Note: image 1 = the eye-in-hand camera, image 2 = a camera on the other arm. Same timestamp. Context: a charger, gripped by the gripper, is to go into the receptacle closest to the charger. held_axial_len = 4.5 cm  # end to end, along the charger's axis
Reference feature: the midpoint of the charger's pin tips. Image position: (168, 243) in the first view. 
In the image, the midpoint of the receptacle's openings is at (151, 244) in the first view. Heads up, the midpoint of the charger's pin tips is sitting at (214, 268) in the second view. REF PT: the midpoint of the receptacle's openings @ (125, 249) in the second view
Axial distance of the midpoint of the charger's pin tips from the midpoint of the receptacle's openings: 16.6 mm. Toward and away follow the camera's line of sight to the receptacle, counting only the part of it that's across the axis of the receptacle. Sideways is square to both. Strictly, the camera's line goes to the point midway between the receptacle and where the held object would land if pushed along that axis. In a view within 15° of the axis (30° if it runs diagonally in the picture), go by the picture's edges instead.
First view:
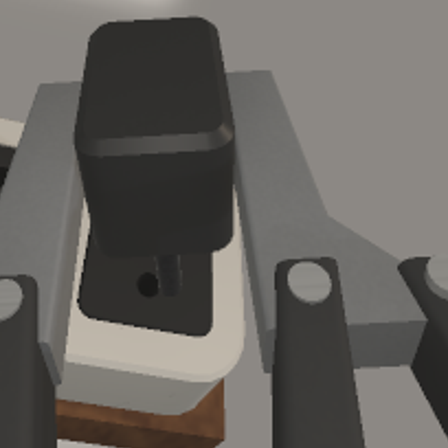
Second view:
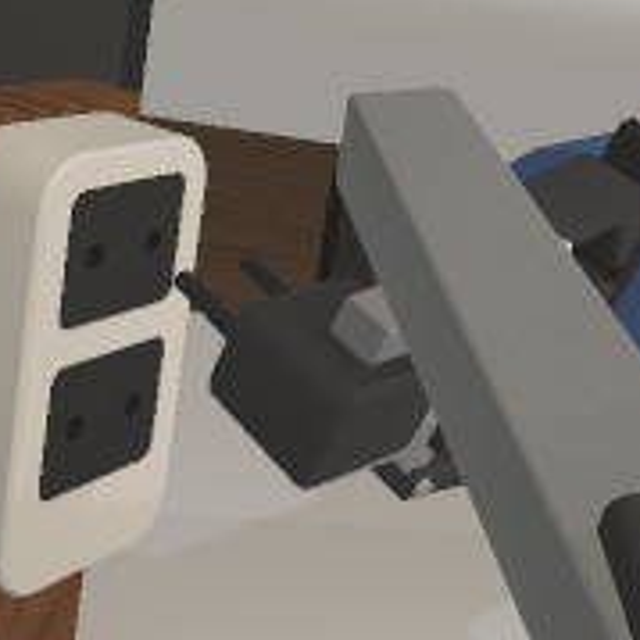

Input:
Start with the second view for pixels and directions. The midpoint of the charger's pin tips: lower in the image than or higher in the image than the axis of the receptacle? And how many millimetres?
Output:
3.2 mm higher
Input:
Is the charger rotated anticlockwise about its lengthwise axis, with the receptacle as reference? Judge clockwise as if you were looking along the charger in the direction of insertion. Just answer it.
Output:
Yes
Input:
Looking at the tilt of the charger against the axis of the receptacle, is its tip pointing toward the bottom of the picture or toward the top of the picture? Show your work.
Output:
Tip at (214, 268)
30 mm back along its center line: (320, 371)
If it were straight, that would be at (345, 322)
The difference has a component of 55.8 px toward the bottom of the picture
At about 5.41 px/mm, that's 55.8 / 5.41 = 10.3 mm
Its tail end leans asin(10.3 / 30) = 20° that way, so its tip points toward the top of the picture
So: Up
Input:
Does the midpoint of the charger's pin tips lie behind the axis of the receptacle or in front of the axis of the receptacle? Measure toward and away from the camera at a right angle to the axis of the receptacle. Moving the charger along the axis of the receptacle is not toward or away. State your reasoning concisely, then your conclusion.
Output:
The second view: tip at (214, 268), receptacle at (125, 249)
The first view: tip at (168, 243), receptacle at (151, 244)
Let g be the gap along the axis, d the offset away from the second view's camera, and s the offset downward in the second view
s ≈ -3.2 mm
In the second view it looks 18.0 mm out along the axis: 0.82 g + 0.58 d = 18.0
In the first view it looks 1.8 mm out along the axis: 0.51 g - 0.86 d + 0.03 s = 1.8
Solving: g = 16.6 mm, d = 7.6 mm
So: Behind
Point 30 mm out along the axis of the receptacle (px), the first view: (189, 171)
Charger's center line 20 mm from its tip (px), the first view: (162, 175)
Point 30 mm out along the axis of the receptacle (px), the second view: (245, 299)
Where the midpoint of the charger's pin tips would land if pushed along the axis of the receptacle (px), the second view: (150, 243)
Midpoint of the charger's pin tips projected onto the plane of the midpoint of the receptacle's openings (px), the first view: (148, 279)
